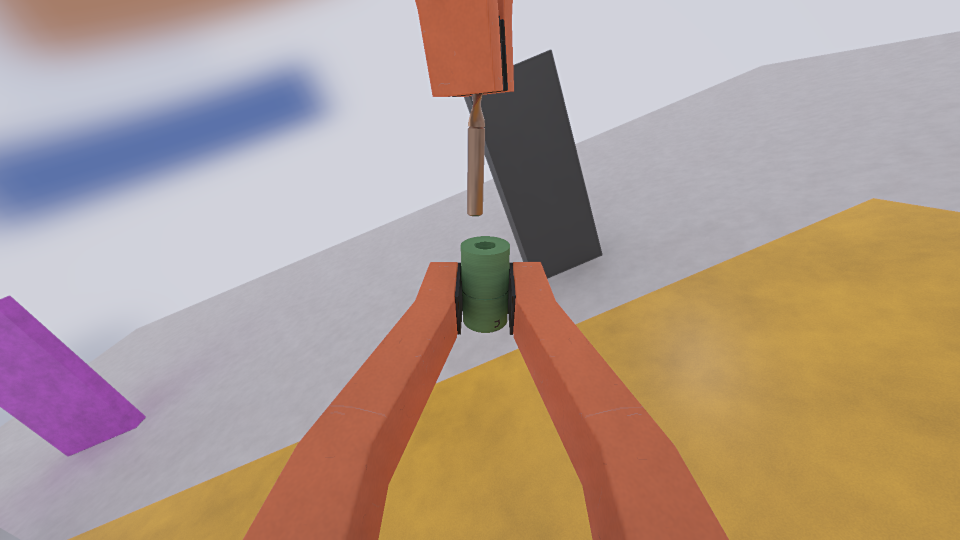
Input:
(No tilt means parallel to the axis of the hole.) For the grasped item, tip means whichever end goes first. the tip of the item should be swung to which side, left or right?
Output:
right
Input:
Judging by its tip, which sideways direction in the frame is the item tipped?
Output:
Left
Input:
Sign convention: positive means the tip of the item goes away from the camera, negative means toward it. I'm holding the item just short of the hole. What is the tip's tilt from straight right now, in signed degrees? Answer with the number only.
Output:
-5
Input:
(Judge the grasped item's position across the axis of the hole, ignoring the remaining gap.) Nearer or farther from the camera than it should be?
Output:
farther
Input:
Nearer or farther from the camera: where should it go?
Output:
nearer
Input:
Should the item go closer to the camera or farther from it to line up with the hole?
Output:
Closer
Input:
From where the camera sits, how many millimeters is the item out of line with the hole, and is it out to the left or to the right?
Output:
3.2 mm, to the left
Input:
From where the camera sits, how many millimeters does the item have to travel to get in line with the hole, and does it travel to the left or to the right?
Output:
3.2 mm, to the right
